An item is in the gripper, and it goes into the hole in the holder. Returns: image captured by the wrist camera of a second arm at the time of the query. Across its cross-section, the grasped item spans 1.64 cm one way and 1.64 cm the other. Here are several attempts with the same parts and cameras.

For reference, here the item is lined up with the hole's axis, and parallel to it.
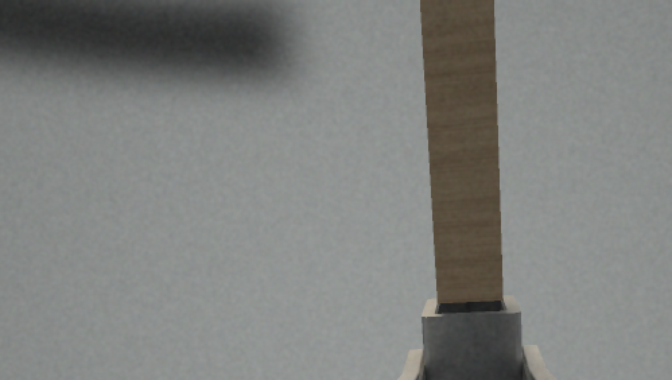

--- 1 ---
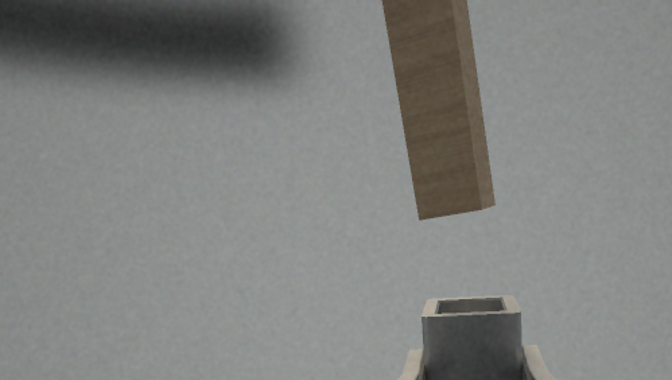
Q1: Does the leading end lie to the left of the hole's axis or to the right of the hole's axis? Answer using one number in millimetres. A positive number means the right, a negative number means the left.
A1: -2.0

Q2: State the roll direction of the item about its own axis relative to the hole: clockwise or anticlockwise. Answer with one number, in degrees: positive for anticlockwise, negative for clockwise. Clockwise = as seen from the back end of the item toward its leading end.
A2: -14.6
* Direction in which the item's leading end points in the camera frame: [0.18, 0.96, 0.21]

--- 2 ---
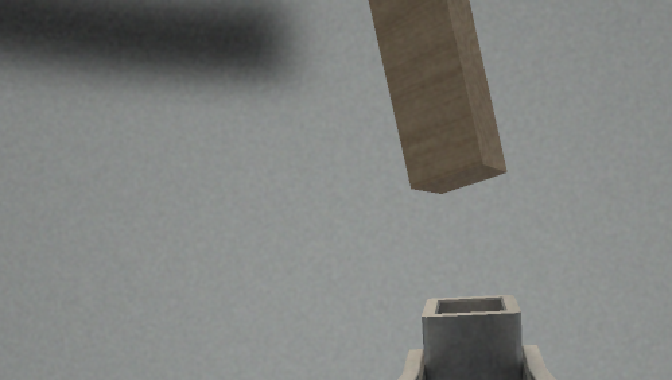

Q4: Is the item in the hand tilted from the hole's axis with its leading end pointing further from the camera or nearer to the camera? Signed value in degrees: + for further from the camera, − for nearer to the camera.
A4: -9.5

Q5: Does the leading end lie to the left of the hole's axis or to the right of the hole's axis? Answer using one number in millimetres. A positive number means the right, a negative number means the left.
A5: -1.0

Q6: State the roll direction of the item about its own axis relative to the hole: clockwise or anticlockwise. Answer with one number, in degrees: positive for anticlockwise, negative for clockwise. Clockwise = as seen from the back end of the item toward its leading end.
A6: -20.1
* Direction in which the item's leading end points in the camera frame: [0.22, 0.97, 0.03]

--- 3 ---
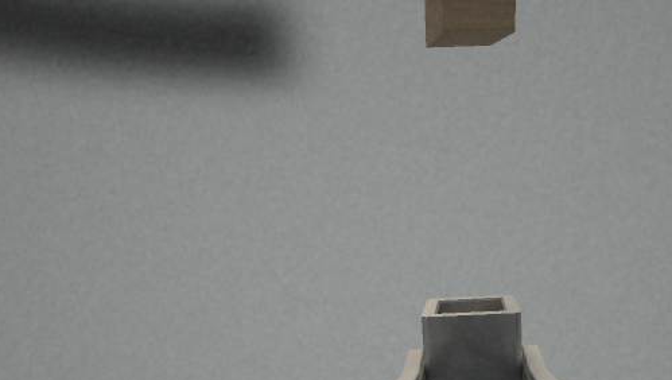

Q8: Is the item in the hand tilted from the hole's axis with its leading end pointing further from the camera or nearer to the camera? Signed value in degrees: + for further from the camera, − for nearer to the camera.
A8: +4.7

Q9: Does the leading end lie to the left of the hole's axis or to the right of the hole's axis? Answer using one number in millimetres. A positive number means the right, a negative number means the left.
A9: +2.3

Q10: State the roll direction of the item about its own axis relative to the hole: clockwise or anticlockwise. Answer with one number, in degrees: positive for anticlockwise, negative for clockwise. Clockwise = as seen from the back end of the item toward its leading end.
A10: +16.3
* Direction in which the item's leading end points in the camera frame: [0.05, 0.95, 0.30]

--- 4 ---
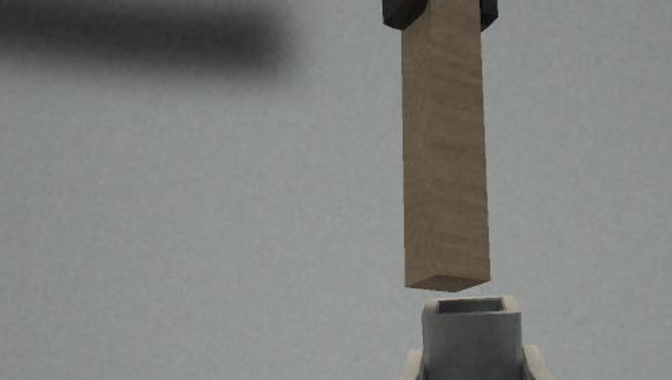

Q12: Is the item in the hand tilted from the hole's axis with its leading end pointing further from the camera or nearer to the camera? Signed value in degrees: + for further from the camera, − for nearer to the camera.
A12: -21.9

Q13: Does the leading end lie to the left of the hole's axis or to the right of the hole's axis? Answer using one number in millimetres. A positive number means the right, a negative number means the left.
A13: -5.9
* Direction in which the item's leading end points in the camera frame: [0.01, 0.99, -0.16]

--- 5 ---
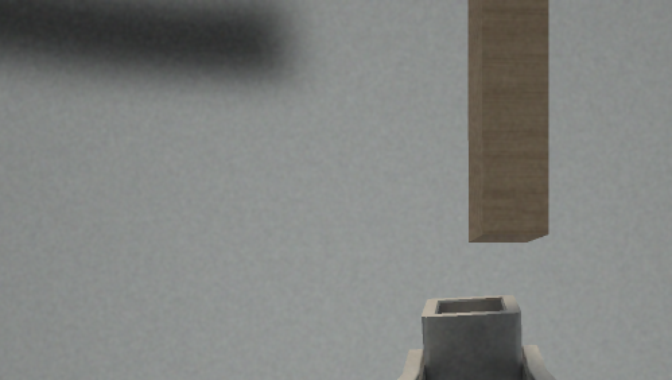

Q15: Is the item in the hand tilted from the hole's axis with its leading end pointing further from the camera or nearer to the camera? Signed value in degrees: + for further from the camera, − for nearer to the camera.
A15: -11.4

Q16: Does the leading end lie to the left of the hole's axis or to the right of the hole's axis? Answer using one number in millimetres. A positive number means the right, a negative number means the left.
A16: +10.0

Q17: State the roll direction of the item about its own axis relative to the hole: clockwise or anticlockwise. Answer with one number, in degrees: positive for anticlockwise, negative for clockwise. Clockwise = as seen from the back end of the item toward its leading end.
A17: +11.9
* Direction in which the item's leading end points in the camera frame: [0.01, 1.00, 0.03]
